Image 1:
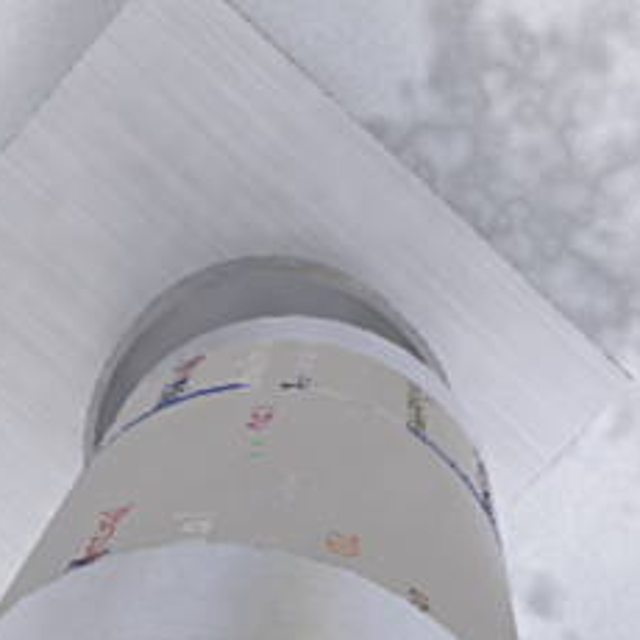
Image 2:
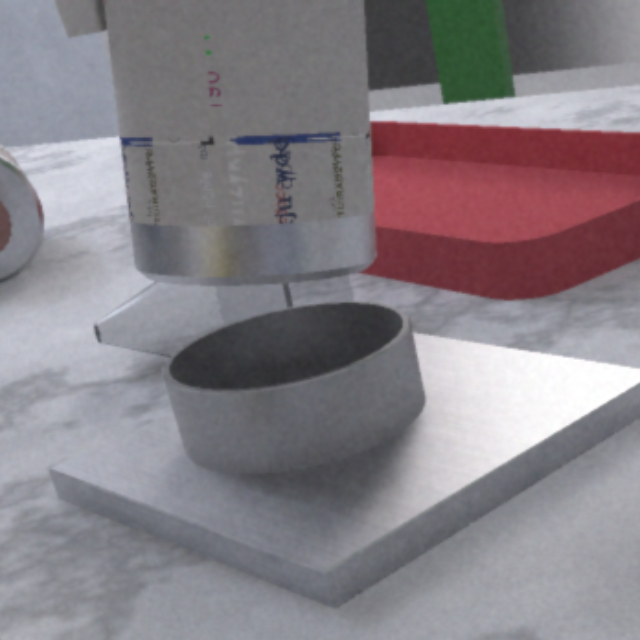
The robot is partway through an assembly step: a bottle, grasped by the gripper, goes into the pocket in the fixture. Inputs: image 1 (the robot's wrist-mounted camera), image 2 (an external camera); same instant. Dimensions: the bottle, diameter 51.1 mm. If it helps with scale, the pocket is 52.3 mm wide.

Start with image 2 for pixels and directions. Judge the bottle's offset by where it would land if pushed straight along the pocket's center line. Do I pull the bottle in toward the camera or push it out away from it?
Pull it in toward the camera, 2.0 mm.
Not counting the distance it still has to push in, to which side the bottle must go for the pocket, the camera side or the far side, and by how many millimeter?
To the camera side, 2.0 mm.
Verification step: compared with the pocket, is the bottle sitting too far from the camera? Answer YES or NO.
YES
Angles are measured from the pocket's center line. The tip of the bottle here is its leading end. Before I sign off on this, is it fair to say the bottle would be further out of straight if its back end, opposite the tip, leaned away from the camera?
Yes
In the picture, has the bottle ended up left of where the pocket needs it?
Yes
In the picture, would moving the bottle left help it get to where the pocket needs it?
No
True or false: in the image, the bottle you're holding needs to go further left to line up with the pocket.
False
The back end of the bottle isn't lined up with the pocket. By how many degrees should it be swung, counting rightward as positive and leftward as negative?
-9.4°
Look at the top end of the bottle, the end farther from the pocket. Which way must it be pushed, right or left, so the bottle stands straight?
Left
